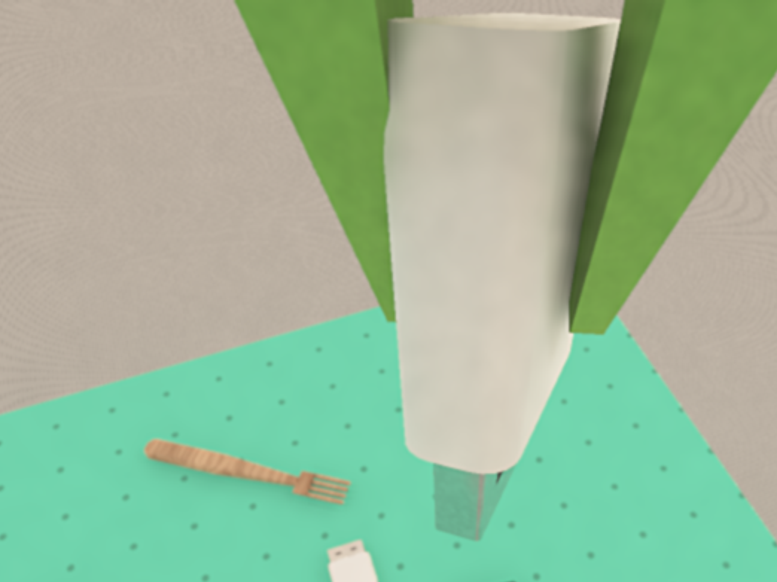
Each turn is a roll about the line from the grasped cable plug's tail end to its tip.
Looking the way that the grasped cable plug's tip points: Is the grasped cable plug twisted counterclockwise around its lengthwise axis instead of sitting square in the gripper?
no
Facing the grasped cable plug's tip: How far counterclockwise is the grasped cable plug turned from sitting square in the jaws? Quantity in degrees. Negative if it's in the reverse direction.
+16
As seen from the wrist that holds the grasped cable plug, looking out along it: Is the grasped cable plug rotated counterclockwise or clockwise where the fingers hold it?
clockwise
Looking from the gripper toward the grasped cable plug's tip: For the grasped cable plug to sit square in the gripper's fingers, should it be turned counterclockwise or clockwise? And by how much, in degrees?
counterclockwise, 16°
